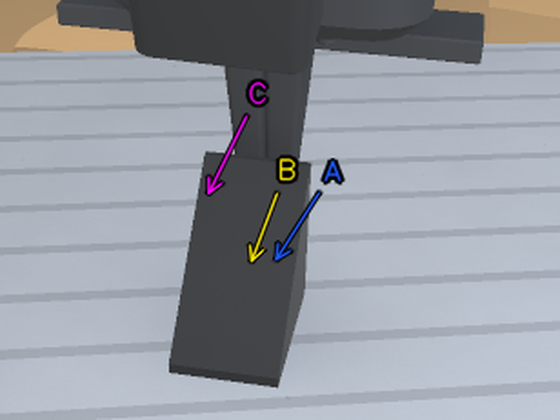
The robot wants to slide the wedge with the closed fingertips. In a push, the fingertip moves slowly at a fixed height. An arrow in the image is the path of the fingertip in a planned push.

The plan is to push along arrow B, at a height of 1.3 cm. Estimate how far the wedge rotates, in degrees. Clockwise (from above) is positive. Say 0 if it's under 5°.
0

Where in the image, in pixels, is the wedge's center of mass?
(245, 273)

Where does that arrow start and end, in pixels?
From (277, 193) to (251, 261)
